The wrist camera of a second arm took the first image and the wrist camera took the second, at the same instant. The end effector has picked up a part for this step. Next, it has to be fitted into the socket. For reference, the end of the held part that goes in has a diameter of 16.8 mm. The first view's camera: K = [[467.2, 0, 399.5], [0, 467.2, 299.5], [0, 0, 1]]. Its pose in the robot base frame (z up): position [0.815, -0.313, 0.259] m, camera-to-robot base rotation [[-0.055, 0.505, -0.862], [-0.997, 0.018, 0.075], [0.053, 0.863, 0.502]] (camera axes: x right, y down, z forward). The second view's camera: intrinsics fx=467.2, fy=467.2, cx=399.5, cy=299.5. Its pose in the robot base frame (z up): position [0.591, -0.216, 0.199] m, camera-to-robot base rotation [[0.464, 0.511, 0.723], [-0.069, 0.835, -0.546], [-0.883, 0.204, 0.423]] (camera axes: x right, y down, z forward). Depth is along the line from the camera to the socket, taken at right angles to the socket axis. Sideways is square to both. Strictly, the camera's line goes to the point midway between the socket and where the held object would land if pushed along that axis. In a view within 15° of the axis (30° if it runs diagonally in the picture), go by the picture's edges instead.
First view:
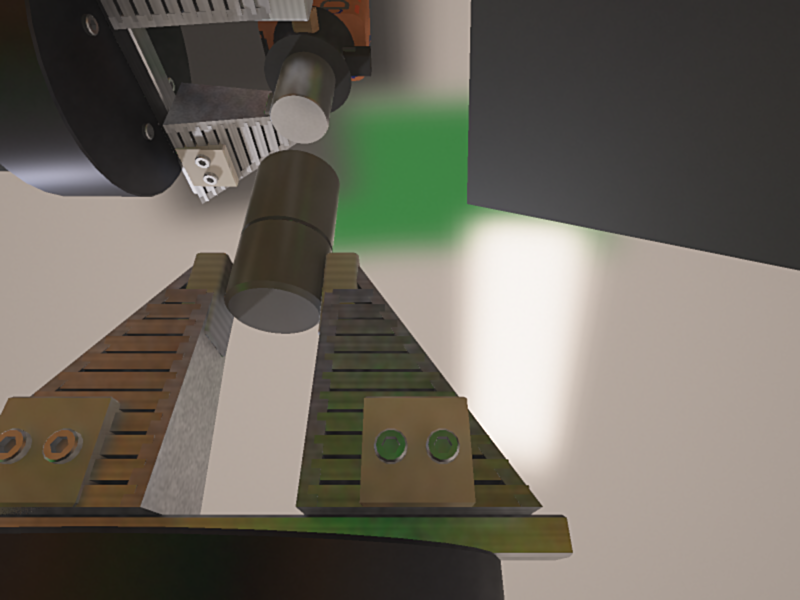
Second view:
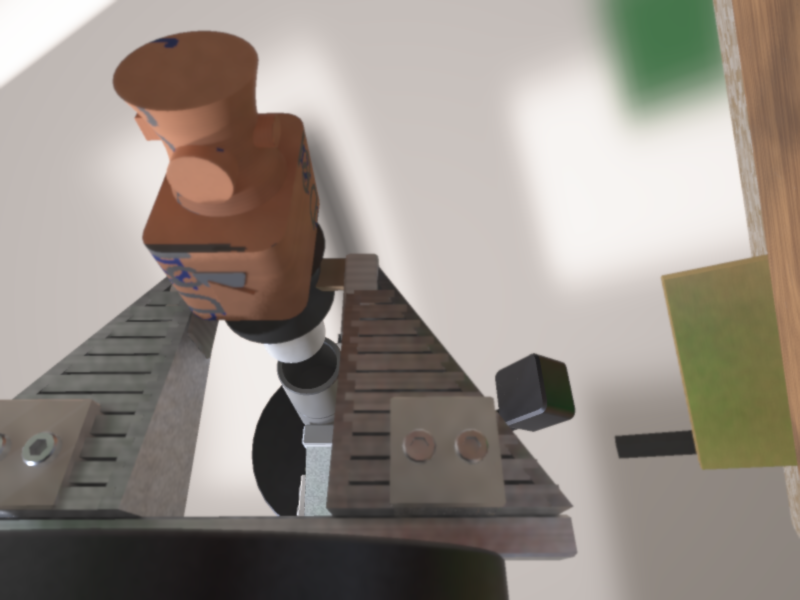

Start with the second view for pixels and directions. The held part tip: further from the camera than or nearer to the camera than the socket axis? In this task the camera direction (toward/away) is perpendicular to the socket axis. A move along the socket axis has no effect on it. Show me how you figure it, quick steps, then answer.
The second view: tip at [295, 336], socket at [309, 363]
The first view: tip at [299, 120], socket at [299, 181]
Let g be the gap along the axis, d the offset away from the second view's camera, and s the offset to the right in the second view
s ≈ -0.9 mm
In the second view it looks 8.3 mm out along the axis: 0.46 g + 0.89 d + 0.01 s = 8.3
In the first view it looks 16.6 mm out along the axis: 0.71 g - 0.09 d + 0.7 s = 16.6
Solving: g = 23.9 mm, d = -3.0 mm
Answer: Nearer
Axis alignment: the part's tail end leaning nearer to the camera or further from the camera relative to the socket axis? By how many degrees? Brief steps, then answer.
If it were straight, the part would be seen about 31° from end-on
It's seen about 31° from end-on
Its tail end leans 31 - 31 = 0°
Answer: 0 degrees
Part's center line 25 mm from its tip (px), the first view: [310, 70]
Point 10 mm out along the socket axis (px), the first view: [303, 155]
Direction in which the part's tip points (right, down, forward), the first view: [-0.02, 0.84, -0.53]
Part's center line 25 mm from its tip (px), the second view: [273, 282]
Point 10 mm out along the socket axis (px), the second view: [304, 349]
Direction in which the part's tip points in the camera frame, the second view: [0.01, 0.55, 0.84]
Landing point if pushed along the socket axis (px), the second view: [310, 372]
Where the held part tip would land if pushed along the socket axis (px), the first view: [286, 180]
